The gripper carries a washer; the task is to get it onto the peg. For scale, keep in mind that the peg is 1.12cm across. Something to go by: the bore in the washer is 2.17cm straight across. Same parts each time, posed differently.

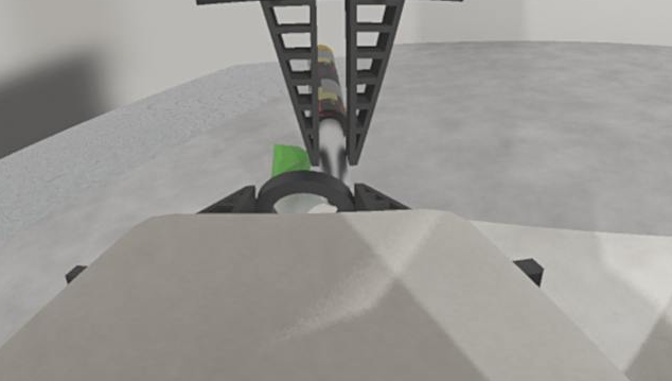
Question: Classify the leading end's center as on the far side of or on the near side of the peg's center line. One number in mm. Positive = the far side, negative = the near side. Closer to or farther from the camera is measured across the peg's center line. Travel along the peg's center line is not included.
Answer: -2
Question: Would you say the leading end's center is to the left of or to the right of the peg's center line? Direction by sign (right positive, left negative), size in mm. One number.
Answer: -11
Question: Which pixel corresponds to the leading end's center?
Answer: (305, 203)

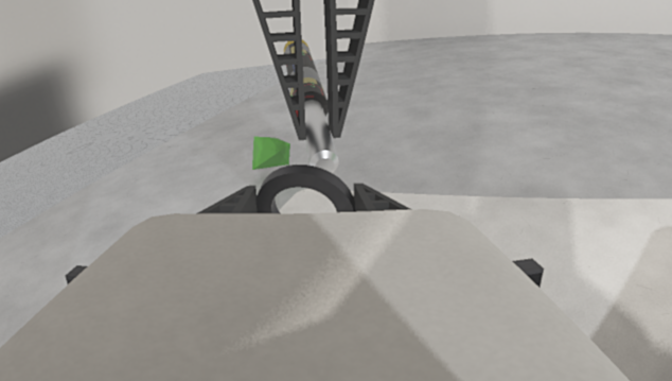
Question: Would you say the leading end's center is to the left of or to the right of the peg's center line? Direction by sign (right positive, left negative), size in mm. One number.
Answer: -9
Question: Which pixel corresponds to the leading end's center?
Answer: (306, 203)

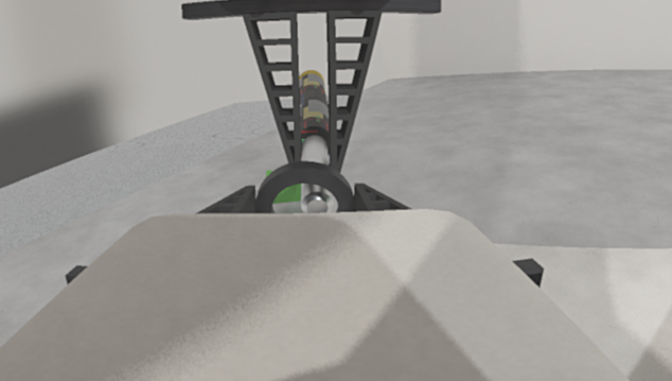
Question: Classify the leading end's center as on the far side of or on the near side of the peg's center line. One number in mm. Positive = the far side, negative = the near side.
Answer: -4
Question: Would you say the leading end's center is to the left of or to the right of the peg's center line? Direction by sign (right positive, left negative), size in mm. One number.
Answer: -4
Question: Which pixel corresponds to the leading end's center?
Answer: (305, 203)

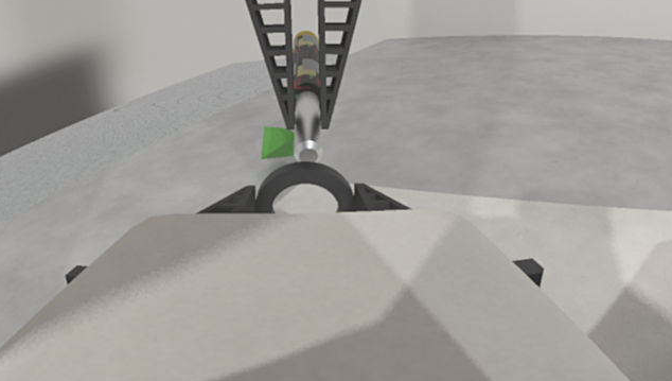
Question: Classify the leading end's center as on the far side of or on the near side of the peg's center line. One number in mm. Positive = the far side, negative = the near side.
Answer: 2
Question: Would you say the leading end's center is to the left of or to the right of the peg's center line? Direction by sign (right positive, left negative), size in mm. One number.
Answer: -1
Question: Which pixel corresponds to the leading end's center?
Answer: (305, 203)

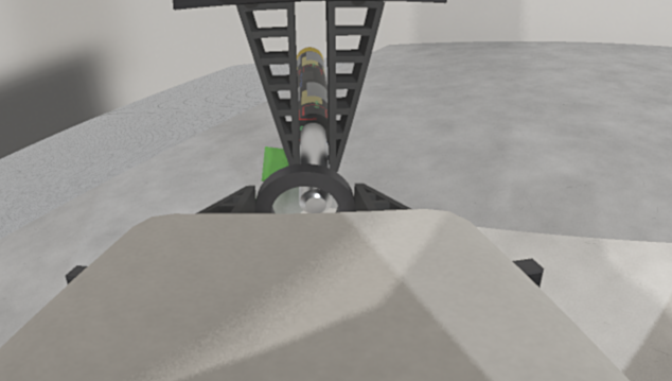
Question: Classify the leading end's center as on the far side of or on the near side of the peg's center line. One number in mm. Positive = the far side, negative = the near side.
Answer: -2
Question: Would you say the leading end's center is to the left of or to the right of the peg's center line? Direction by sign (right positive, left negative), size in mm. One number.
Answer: -4
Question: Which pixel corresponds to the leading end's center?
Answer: (305, 203)

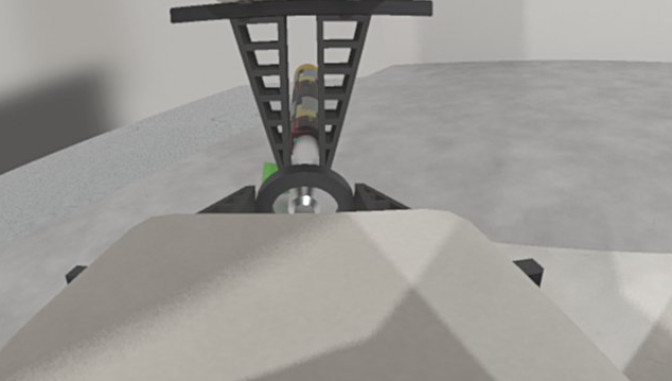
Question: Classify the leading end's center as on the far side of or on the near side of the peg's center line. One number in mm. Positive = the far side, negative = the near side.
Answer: -6
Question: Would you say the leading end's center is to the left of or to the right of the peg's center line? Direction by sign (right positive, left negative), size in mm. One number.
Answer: 0
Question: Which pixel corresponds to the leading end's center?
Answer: (305, 203)
